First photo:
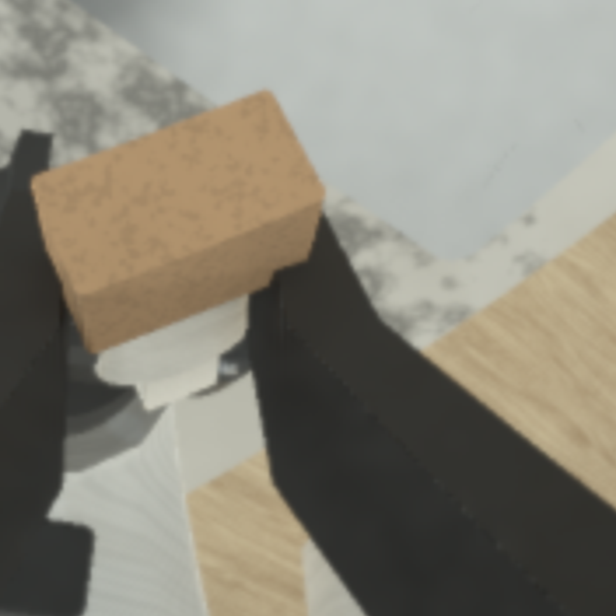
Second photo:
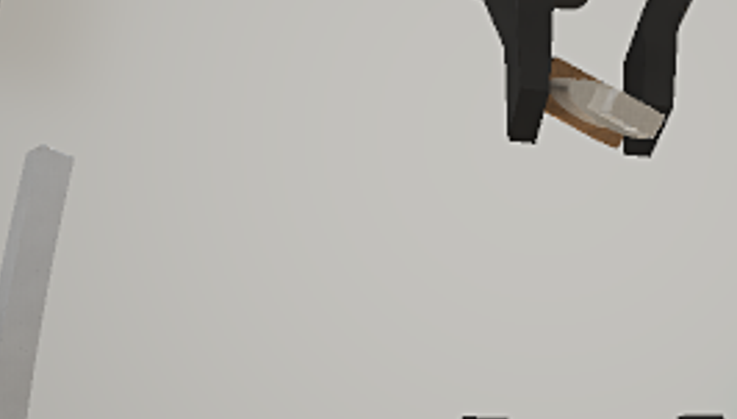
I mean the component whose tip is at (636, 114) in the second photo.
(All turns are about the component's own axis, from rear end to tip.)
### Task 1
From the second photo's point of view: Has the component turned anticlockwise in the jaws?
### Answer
No
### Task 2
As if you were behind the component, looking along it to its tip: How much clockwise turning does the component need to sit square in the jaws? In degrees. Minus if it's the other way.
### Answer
+21
